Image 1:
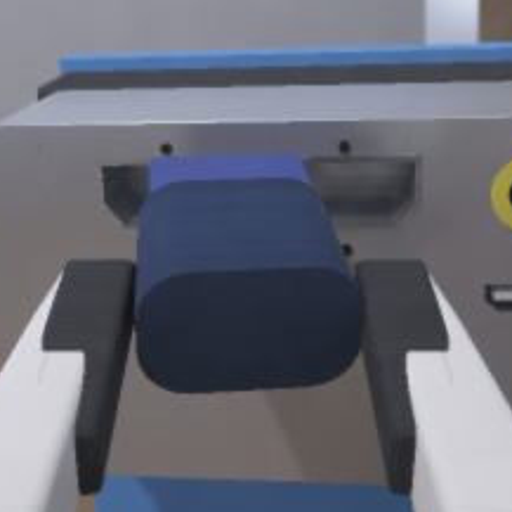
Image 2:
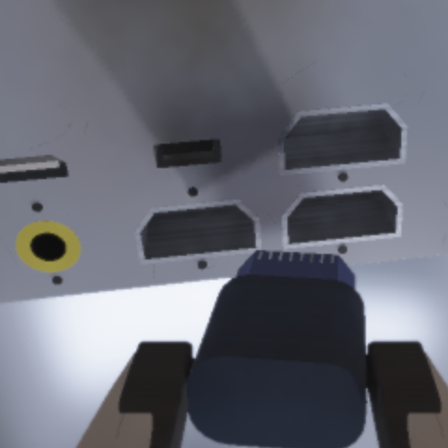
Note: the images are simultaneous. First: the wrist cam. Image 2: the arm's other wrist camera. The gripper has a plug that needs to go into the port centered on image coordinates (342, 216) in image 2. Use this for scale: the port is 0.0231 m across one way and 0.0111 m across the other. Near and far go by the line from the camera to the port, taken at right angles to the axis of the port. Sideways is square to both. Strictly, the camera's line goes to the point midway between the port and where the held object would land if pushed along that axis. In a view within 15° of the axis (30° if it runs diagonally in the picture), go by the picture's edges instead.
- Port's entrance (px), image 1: (169, 196)
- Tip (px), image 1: (224, 186)
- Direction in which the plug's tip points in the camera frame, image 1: [-0.10, -0.32, 0.94]
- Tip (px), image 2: (296, 276)
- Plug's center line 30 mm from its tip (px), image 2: (281, 370)
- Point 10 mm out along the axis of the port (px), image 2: (352, 244)
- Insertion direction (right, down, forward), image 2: [-0.12, -0.52, 0.85]
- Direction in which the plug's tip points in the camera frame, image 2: [0.10, -0.39, 0.91]
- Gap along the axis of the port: 11.6 mm
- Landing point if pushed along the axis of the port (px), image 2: (288, 242)
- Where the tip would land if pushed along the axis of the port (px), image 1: (234, 166)

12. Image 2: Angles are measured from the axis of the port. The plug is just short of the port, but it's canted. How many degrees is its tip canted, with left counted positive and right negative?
-10°

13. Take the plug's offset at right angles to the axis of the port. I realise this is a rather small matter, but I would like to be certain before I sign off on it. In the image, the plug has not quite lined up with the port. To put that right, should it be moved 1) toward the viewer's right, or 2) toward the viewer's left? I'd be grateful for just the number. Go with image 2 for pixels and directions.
1

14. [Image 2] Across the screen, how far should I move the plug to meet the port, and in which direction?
12.3 mm to the right

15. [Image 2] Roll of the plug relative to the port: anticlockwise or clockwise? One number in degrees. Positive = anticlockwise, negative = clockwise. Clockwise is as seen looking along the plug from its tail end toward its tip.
-3

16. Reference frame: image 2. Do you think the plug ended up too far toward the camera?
No

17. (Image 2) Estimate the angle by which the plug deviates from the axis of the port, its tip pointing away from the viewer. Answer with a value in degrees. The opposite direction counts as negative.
12
